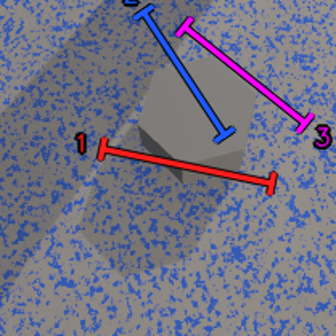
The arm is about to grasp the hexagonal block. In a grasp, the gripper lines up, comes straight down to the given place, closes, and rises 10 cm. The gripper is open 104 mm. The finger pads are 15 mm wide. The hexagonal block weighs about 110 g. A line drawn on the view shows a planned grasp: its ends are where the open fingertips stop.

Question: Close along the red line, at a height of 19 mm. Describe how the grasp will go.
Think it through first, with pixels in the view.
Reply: Open fingertips: (102, 148) and (271, 183)
Way in: clear.
The fingers overlap it by 15 mm from their tips.
They meet a corner or a slope.
That's too steep for friction to hold.
Answer: It slips out as the fingers close.
